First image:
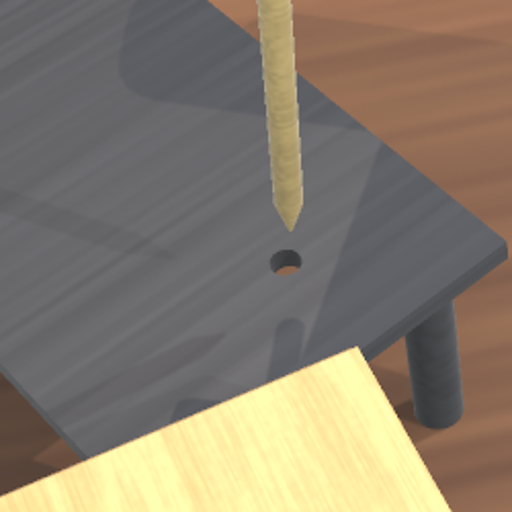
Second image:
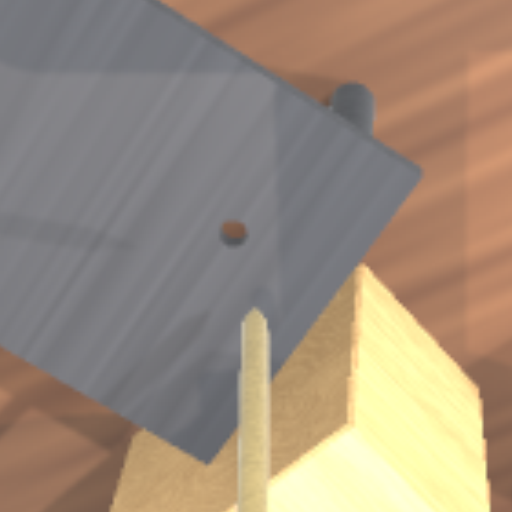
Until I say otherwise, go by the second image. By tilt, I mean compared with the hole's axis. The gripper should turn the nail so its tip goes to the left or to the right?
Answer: So the tip goes to the right.
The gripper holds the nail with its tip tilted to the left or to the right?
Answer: The tip is tilted to the left.
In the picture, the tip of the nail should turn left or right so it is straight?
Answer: right
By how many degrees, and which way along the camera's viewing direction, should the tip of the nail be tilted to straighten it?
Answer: 1.6° toward the camera
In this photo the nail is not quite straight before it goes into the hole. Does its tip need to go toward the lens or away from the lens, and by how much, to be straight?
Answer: Toward the lens, 1.6°
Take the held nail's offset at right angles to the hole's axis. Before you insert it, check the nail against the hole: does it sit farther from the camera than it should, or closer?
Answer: Farther
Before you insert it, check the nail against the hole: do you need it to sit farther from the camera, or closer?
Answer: Closer
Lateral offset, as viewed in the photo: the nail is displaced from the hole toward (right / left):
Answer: Right
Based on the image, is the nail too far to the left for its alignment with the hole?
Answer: No
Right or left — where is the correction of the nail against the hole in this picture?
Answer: Left
